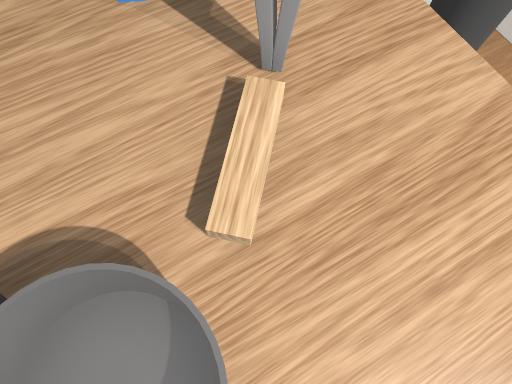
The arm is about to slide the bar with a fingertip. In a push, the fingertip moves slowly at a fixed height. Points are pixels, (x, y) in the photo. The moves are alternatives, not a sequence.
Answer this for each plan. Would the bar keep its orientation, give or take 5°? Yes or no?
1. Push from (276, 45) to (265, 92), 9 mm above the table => Yes
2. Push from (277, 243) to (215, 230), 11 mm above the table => No
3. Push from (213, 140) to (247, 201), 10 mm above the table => No
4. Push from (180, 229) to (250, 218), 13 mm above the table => No
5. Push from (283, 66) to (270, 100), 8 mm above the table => Yes
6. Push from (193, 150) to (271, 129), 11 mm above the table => No
